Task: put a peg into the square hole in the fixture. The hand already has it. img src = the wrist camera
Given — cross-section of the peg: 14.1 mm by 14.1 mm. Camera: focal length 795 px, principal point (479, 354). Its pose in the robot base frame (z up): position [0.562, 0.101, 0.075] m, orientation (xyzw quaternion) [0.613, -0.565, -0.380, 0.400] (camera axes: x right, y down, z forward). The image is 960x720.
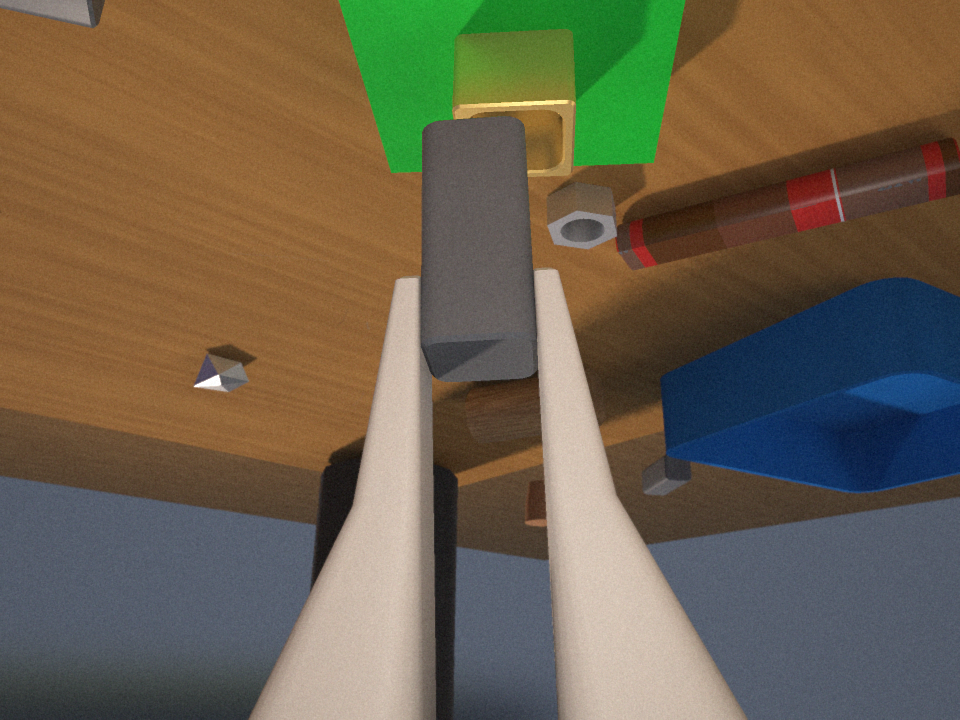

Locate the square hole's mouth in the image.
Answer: (515, 144)

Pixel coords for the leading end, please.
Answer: (475, 148)

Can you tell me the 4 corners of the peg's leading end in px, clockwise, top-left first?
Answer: (424, 121), (519, 114), (522, 172), (436, 178)

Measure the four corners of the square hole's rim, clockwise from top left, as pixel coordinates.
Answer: (464, 114), (563, 110), (562, 170), (473, 174)

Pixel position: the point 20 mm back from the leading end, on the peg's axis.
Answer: (479, 271)

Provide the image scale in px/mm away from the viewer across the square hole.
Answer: 3.9

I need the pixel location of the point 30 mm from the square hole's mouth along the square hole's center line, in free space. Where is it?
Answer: (516, 308)

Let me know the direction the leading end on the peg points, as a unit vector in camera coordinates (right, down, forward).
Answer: [-0.02, -0.92, 0.40]

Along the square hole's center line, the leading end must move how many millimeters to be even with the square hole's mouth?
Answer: 11.6 mm

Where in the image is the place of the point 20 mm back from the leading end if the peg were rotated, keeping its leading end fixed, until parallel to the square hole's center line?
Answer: (473, 272)

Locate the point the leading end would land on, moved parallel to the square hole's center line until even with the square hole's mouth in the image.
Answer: (477, 84)

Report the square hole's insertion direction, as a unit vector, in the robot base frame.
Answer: [0.00, 0.00, -1.00]

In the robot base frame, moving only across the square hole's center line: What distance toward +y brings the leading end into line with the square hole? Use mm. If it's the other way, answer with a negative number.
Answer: -7.3

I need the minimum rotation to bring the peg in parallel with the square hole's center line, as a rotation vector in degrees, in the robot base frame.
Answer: [-2, -1, 0]

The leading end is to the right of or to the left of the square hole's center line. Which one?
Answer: Left

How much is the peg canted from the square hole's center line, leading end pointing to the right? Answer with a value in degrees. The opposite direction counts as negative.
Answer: -2.2

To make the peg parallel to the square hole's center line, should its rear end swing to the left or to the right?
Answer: Left

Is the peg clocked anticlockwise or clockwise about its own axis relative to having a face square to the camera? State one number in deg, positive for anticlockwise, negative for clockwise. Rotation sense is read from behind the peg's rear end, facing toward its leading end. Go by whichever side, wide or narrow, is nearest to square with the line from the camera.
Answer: 3.9

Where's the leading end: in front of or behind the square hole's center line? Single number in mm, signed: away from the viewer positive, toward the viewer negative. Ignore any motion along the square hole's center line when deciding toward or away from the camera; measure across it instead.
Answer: -13.9

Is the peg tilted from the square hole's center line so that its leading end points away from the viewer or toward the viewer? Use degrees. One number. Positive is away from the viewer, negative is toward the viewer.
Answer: 0.3

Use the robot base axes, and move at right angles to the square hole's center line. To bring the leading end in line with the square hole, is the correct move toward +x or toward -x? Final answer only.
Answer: -x
